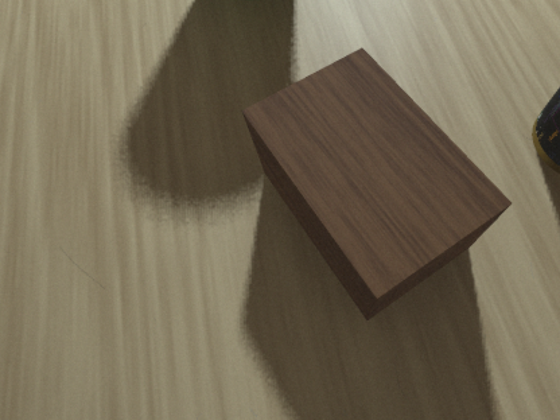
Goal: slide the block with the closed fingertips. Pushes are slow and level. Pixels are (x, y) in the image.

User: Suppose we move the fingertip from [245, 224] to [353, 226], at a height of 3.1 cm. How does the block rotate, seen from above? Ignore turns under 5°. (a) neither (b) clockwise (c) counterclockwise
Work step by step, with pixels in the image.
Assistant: In the image, it goes mostly right.
The center of mass is at [364, 185]. Projected to the push's height, it's at [365, 180].
The push's line passes below the center of mass.
Pushing right, below the center of mass, turns it counterclockwise.
Answer: c
